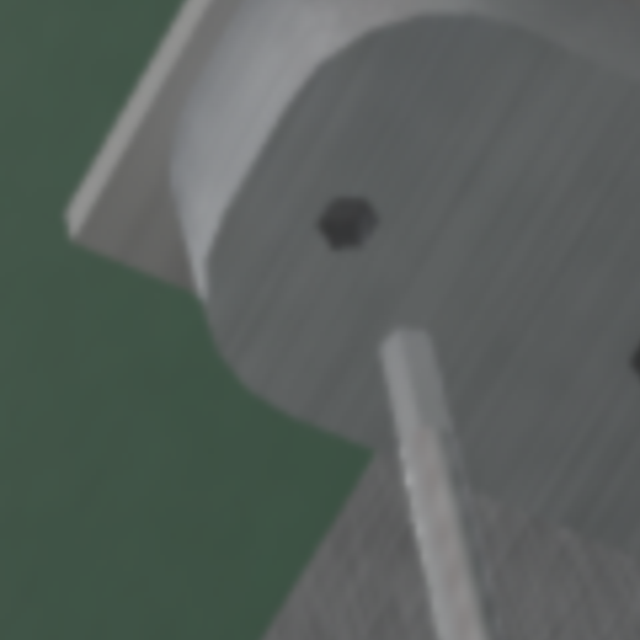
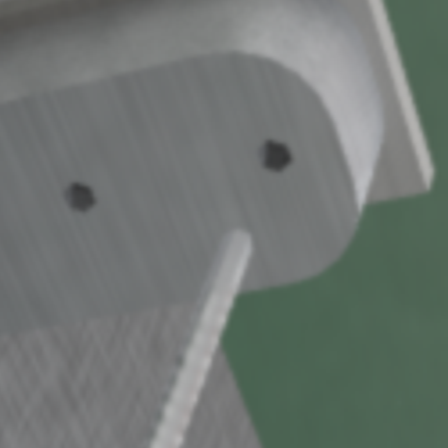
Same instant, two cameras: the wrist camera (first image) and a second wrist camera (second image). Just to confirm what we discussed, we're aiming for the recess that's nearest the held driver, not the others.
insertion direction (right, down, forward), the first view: [-0.18, -0.33, 0.92]
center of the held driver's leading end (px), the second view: x=238, y=241
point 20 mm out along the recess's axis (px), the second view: x=234, y=269
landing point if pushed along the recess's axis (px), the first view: x=359, y=226

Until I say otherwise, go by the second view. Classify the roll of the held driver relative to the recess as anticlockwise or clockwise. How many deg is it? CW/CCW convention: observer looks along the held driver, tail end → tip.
Hard to tell from this view: probably between 22.0 degrees clockwise and 6.0 degrees anticlockwise. I'd look again from closer, or from another side.

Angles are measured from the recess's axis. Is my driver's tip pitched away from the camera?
Yes.

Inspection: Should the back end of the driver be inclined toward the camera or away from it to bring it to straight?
The back end should be inclined 4.7° away from the camera.
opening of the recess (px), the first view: x=348, y=223
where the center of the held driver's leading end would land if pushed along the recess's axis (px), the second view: x=267, y=158
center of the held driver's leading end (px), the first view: x=406, y=348
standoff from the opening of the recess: 14.9 mm
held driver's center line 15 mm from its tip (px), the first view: x=442, y=506
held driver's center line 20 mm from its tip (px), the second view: x=196, y=351
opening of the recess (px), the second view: x=274, y=156

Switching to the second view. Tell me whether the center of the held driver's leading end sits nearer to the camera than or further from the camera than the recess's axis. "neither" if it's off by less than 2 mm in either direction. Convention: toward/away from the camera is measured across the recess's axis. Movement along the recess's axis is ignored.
neither

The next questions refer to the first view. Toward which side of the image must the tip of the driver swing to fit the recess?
Left

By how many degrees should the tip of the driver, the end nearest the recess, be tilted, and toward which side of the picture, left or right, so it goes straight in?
4.6° to the left
